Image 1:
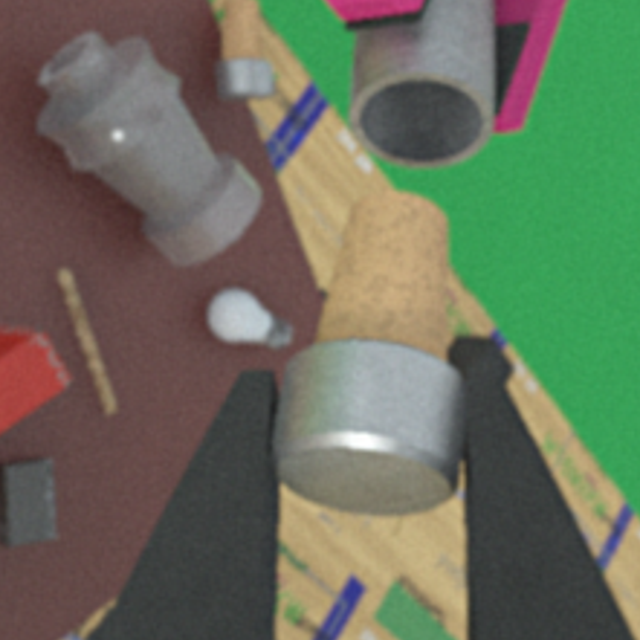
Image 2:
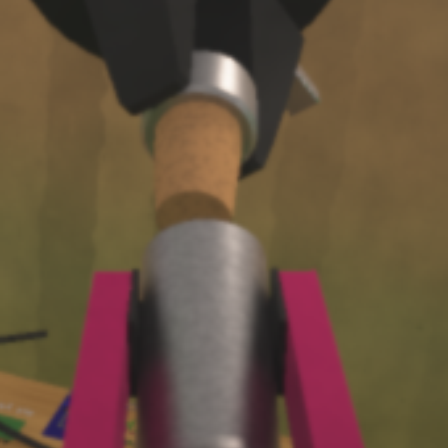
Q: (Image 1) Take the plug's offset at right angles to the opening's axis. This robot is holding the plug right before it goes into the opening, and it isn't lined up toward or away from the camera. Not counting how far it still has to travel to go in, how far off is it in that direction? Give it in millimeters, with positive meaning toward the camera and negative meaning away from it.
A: -3.3 mm
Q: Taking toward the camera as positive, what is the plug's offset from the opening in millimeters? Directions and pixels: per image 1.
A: -3.3 mm
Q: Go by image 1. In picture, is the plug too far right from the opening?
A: No
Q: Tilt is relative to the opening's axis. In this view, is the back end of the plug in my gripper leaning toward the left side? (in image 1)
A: Yes
